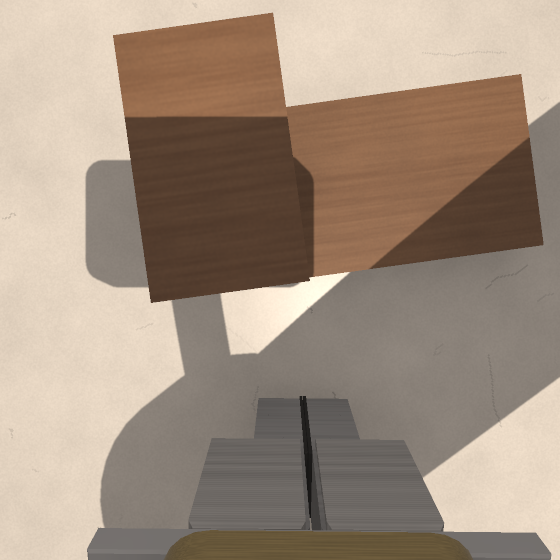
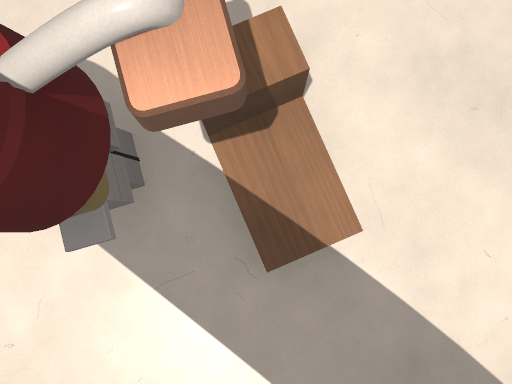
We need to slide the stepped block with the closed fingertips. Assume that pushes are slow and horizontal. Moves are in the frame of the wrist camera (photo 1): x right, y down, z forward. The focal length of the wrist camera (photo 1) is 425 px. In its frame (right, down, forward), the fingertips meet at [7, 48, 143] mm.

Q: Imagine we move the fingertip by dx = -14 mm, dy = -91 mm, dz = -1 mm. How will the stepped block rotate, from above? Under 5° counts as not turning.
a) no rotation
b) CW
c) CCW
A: b

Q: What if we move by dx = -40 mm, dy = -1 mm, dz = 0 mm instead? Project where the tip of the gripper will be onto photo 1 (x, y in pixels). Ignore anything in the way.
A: [183, 419]

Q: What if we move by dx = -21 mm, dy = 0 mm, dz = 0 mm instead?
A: [240, 422]

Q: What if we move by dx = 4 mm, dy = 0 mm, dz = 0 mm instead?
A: [314, 422]

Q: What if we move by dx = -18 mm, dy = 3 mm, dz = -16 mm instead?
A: [243, 450]
